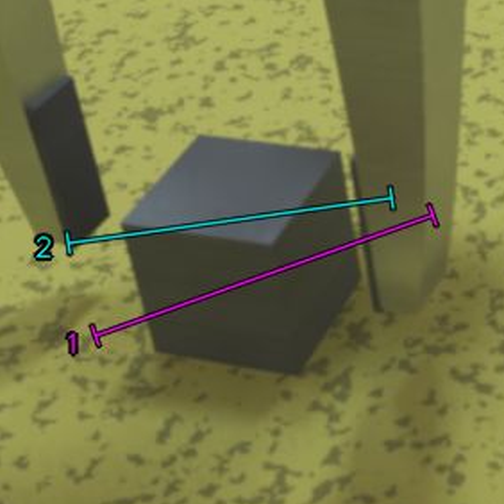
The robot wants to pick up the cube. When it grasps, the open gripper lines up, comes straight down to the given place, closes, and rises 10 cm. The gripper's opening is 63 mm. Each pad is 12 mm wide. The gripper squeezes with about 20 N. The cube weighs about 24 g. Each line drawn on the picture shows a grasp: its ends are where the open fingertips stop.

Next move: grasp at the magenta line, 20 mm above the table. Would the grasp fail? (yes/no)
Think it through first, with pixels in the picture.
Open fingertips: (95, 335) and (432, 215)
Way in: clear.
The fingers overlap it by 9 mm from their tips.
They meet a corner or a slope.
That's too steep for friction to hold.
Answer: yes
